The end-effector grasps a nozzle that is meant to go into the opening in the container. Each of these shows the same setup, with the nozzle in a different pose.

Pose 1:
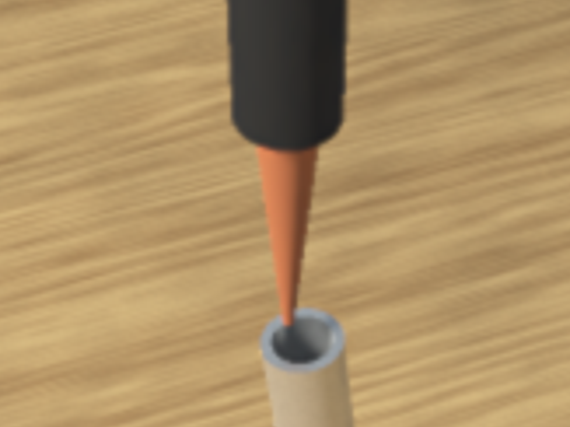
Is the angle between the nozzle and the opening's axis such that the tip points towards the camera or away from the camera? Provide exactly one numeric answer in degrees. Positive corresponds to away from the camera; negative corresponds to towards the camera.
+1
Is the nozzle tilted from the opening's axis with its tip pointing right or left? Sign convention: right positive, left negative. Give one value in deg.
-6
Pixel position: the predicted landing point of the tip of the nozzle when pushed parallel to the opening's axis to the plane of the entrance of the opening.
(292,343)
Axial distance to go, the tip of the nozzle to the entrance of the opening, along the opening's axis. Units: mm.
5 mm

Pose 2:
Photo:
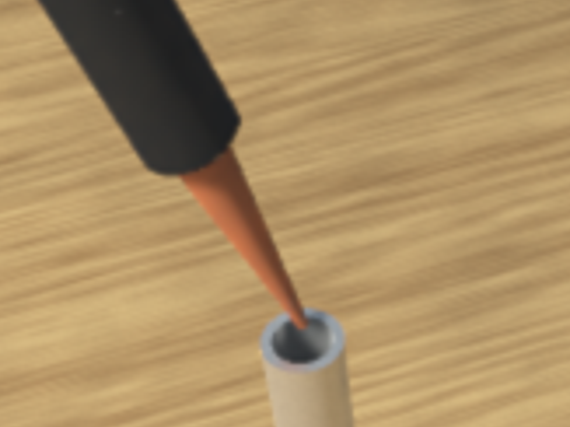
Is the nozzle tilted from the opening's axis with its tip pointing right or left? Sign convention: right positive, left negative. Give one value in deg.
+16
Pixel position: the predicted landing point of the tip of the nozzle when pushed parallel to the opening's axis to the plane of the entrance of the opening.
(304,326)
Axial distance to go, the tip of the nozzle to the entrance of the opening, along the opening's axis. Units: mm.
0 mm

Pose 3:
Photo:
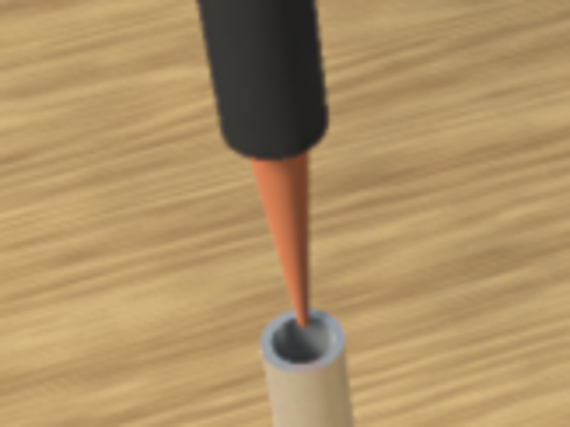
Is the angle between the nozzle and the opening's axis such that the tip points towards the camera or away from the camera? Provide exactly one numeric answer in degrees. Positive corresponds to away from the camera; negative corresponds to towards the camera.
0
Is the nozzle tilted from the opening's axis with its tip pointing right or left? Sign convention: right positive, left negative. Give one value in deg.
0
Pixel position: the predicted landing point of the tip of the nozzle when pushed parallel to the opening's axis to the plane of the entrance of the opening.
(304,323)
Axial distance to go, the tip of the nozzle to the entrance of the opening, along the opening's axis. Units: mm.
0 mm
